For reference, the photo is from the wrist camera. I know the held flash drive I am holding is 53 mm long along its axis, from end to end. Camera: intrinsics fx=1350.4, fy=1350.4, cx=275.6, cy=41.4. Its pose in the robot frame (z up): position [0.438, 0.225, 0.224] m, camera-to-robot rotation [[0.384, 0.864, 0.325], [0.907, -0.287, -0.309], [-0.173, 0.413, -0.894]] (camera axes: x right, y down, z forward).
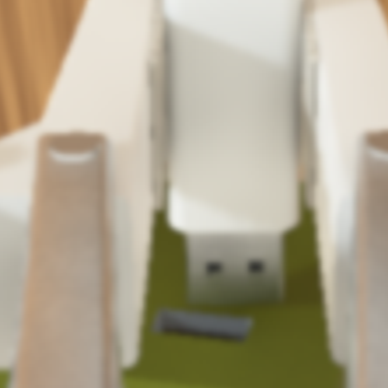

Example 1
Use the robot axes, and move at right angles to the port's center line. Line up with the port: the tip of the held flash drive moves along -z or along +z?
+z
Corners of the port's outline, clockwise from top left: (159, 309), (251, 319), (244, 342), (149, 331)
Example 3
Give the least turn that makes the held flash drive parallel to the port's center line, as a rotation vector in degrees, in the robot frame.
[0, 0, 0]
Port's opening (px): (201, 325)
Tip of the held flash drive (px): (234, 294)
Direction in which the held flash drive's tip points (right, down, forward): [-0.01, 0.91, 0.42]
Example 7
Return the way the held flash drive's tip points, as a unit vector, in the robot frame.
[0.92, -0.40, 0.00]
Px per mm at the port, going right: 7.8
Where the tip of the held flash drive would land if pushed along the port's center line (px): (234, 316)
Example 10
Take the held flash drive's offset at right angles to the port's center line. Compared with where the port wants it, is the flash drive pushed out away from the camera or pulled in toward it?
Pushed out
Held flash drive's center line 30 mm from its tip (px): (233, 86)
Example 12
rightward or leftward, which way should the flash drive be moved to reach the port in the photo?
leftward
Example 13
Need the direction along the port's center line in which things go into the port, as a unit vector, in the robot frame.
[0.92, -0.40, 0.00]
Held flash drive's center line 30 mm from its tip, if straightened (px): (233, 86)
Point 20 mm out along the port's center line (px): (199, 192)
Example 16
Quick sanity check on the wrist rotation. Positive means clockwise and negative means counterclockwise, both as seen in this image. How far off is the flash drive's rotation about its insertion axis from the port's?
-12°
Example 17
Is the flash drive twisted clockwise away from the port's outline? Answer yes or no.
No
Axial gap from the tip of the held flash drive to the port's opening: 3.5 mm
